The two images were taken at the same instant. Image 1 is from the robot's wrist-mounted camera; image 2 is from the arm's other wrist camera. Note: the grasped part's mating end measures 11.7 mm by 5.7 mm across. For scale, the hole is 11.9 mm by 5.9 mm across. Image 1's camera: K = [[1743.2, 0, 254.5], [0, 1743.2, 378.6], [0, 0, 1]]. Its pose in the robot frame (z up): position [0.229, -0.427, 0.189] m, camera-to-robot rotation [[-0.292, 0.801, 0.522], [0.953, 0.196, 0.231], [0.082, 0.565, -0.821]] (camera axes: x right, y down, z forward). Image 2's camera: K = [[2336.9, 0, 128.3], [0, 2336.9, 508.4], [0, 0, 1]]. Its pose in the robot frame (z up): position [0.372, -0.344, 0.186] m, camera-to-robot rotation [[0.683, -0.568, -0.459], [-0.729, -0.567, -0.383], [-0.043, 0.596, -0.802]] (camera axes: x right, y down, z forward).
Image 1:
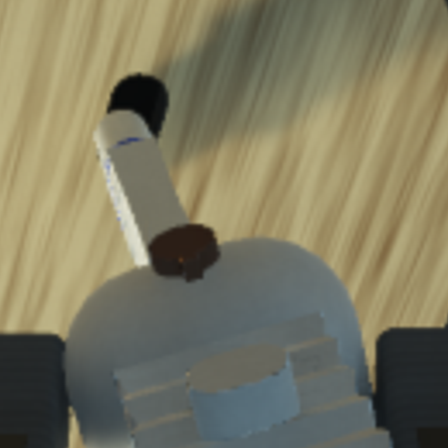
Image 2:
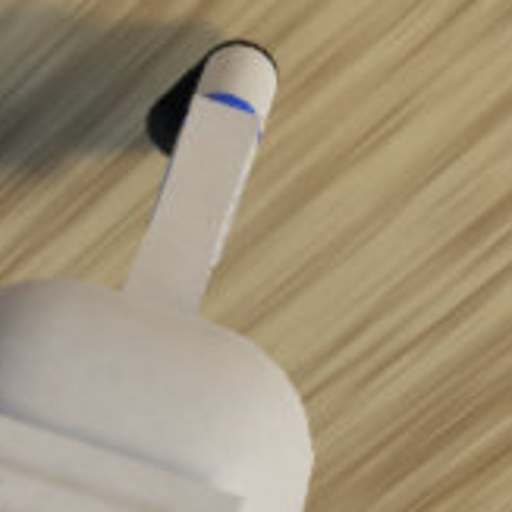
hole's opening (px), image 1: (132,124)
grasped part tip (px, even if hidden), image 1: (127,158)
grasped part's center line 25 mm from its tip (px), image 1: (168,259)
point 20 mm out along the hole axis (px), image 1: (137,215)
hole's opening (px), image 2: (211,101)
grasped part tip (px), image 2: (230,109)
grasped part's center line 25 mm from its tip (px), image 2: (171,275)
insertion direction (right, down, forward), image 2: [0.04, -0.60, 0.80]
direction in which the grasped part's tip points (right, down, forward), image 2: [0.20, -0.59, 0.78]
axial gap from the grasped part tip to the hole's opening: 4.1 mm
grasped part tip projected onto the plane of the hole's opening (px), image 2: (230,85)
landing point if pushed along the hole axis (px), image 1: (126,141)

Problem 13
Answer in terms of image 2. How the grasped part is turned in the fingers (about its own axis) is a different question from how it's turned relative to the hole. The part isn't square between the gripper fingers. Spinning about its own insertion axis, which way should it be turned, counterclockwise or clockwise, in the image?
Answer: clockwise

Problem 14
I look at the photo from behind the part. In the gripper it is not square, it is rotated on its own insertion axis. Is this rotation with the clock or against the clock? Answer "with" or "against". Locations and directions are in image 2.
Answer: against

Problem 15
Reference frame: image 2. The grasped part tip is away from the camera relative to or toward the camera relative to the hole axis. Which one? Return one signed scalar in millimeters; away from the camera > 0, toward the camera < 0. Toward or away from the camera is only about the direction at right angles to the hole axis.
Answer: -1.4

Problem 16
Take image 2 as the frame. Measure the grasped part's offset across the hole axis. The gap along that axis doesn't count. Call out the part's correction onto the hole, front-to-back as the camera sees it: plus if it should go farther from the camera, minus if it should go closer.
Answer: +1.4 mm

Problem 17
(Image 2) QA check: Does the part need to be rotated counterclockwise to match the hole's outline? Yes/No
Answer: No

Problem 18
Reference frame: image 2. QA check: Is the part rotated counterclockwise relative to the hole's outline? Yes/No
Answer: Yes

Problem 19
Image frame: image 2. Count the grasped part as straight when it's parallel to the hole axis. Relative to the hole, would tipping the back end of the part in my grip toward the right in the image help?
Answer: Yes

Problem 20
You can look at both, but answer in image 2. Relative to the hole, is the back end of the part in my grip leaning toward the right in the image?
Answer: No

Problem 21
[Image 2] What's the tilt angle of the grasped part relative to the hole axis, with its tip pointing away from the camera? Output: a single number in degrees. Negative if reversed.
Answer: -1

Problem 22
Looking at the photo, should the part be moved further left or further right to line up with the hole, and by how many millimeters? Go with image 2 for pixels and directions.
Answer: Further left, 1.5 mm

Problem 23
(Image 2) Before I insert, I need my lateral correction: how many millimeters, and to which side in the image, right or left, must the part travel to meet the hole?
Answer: 1.5 mm, left

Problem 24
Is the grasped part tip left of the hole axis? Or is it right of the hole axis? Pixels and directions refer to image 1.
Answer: left

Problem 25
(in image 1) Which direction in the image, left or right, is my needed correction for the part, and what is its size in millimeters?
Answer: Right, 0.7 mm
